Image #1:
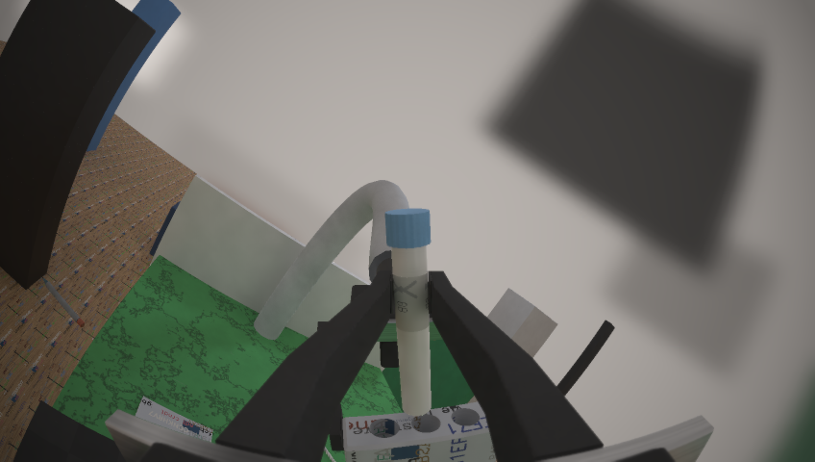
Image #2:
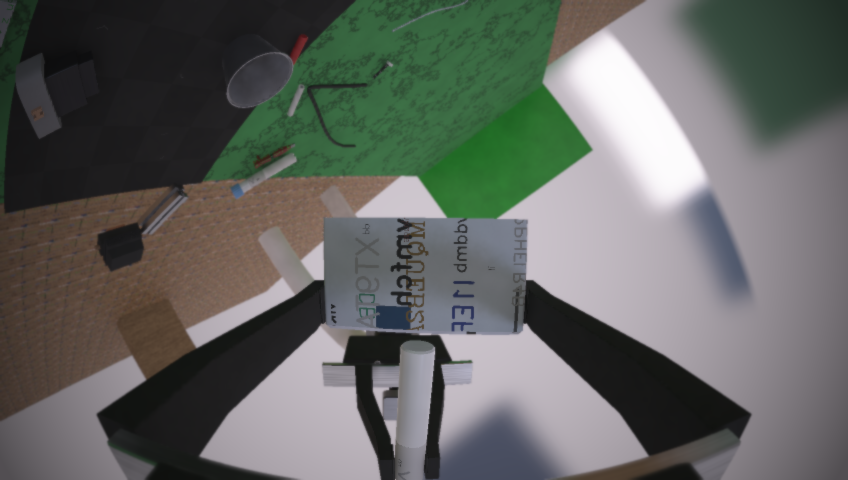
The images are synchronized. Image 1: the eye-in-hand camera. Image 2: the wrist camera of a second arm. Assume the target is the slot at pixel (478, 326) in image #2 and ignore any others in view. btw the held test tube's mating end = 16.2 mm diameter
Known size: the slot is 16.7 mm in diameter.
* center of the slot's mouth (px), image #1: [465, 416]
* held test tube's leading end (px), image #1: [416, 407]
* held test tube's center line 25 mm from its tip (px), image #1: [415, 373]
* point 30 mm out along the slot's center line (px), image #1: [470, 375]
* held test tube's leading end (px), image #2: [418, 345]
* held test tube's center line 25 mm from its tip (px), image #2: [414, 391]
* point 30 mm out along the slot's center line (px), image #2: [475, 383]
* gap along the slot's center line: 8.5 mm
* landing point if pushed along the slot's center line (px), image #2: [418, 328]
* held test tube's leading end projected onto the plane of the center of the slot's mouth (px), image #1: [416, 418]
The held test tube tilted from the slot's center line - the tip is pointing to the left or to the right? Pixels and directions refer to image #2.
right
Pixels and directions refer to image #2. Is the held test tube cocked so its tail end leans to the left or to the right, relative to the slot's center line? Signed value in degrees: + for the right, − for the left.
-4
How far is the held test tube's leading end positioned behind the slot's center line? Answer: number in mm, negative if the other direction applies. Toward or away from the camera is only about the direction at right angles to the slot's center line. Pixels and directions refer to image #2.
-4.8
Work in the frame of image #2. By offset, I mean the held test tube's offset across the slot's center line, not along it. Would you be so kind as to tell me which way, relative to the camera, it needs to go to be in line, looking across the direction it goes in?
Away from the camera
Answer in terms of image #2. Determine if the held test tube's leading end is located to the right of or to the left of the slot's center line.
left
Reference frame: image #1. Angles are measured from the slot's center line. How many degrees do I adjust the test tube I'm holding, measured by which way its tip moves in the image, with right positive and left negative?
-3°
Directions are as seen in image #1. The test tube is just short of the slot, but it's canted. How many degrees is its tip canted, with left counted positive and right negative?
-3°
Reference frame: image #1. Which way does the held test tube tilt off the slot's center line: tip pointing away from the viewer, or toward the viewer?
away
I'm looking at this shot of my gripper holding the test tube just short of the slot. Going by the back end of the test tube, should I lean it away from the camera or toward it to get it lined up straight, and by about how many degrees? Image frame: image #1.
Away from the camera, 2°
